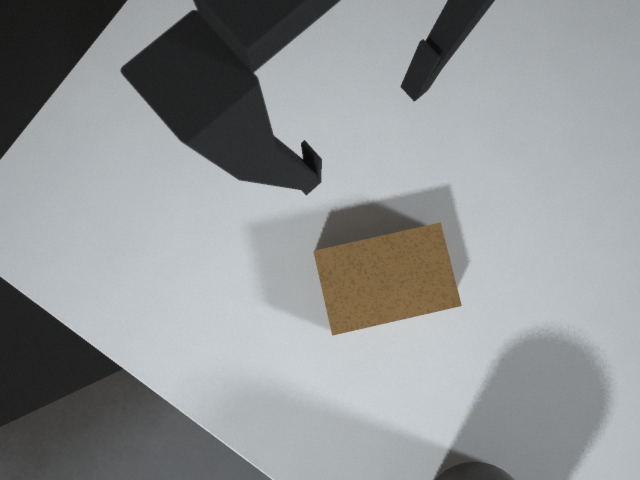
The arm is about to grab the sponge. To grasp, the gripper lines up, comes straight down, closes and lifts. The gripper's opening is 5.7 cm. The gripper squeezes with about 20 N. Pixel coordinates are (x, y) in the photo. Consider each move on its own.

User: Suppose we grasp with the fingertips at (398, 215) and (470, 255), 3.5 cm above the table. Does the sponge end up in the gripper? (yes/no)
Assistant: no

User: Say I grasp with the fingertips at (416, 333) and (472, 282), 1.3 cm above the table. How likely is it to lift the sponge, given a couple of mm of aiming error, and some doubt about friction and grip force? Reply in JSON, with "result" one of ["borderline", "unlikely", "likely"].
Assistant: {"result": "unlikely"}

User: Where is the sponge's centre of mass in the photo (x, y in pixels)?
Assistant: (384, 278)
